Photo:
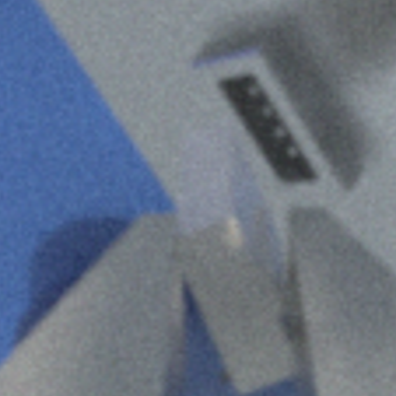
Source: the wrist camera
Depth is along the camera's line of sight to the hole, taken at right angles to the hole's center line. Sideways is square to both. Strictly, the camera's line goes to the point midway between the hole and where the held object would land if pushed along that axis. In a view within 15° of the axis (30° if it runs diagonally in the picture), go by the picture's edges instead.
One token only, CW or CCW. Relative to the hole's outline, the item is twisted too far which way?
CW
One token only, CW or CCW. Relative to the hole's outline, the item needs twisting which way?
CCW
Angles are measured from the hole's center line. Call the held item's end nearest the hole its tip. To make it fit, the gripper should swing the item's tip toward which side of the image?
Right
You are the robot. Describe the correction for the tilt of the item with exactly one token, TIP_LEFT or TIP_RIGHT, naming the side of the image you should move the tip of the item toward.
TIP_RIGHT
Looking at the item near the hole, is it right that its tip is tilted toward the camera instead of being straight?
No
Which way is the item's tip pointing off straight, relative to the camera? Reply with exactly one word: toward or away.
away
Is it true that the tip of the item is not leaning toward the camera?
Yes
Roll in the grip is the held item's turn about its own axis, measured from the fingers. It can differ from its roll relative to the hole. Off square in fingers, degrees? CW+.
-19°
